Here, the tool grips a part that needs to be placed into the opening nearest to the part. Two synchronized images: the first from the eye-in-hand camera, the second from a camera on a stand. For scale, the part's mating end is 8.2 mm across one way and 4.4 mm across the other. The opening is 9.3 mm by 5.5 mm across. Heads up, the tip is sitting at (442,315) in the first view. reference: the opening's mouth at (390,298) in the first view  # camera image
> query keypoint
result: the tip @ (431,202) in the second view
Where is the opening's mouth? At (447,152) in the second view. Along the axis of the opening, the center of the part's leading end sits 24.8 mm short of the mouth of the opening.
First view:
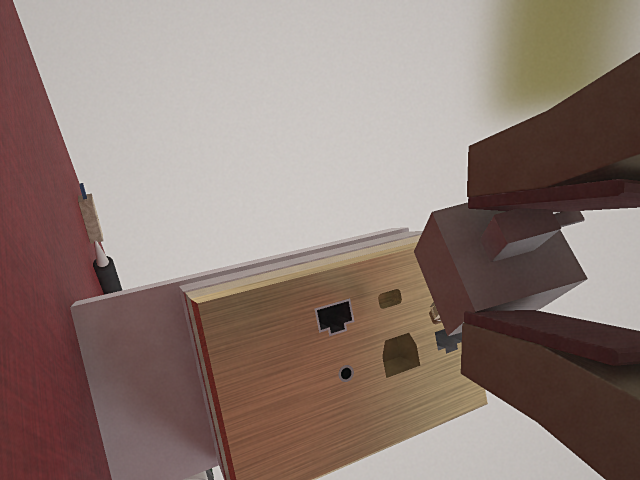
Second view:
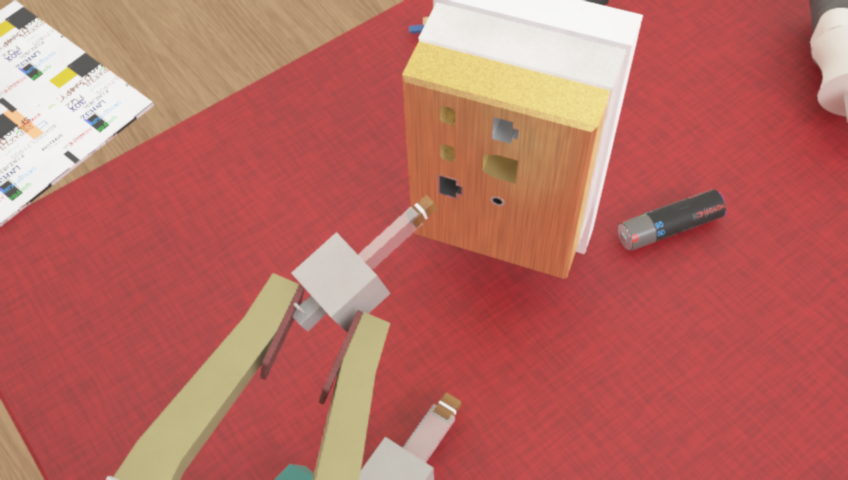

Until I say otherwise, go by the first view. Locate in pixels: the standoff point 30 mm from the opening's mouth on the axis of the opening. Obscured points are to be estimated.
(443,311)
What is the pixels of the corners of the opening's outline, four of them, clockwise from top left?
(377,294), (399,288), (402,302), (380,309)
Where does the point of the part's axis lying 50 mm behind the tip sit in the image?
(500,251)
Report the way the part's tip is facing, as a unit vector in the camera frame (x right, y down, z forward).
[0.01, 0.41, 0.91]
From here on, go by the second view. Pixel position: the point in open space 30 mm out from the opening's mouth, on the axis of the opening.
(419,216)
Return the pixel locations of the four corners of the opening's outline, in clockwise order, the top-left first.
(440,143), (454,147), (454,162), (440,158)
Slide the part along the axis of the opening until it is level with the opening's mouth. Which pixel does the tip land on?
(454,149)
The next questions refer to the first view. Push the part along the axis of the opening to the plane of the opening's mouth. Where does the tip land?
(399,304)
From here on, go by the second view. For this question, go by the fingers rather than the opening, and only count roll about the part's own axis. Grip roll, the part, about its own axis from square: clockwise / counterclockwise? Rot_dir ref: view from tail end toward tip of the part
Counterclockwise
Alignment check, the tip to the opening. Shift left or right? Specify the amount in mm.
Left, 1.9 mm
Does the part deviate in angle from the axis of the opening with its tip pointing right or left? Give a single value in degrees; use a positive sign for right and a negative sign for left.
23.6
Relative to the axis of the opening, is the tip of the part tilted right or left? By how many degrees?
Right, 23.6°
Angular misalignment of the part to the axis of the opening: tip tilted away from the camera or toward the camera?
Toward
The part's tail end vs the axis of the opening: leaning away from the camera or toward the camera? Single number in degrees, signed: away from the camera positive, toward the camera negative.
23.5
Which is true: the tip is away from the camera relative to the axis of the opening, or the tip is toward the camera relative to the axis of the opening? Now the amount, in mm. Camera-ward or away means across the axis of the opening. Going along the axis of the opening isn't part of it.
Toward, 3.9 mm
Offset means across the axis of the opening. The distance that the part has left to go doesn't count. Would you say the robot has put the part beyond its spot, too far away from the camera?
No
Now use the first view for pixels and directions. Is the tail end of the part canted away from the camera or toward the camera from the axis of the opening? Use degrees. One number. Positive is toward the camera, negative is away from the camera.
27.8
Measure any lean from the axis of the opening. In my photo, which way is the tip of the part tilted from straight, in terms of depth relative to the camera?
Away from the camera
